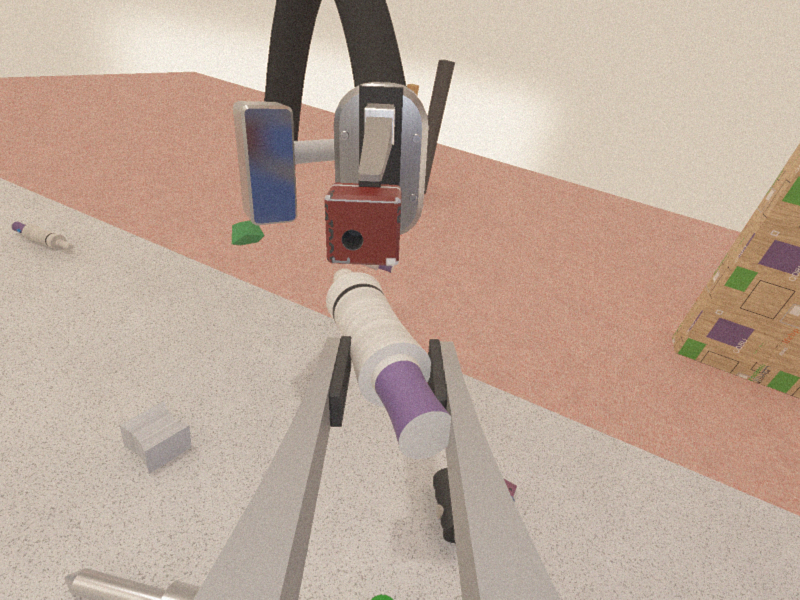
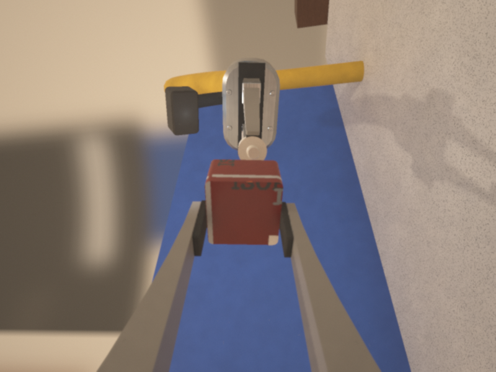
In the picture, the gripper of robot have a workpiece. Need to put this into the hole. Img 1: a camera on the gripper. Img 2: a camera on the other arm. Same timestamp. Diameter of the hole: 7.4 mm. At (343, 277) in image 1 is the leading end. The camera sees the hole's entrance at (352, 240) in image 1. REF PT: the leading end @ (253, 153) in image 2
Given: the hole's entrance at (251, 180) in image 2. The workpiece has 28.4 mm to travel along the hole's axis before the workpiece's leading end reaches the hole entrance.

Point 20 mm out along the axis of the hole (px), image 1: (346, 261)
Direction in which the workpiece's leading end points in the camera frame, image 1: [-0.32, -0.44, 0.84]
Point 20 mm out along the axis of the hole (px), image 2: (250, 160)
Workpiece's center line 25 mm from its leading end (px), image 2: (251, 150)
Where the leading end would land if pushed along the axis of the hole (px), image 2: (255, 180)
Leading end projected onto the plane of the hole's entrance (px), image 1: (352, 244)
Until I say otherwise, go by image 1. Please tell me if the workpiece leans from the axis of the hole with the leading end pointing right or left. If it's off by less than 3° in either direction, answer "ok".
Left
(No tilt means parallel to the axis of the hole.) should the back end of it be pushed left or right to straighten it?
left
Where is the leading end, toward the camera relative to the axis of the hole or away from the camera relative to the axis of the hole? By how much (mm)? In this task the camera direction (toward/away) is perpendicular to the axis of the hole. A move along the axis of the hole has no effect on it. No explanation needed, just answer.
Away, 1 mm
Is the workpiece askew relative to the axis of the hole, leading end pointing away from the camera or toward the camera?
Away
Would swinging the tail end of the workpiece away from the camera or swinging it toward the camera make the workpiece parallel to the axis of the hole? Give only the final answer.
Away
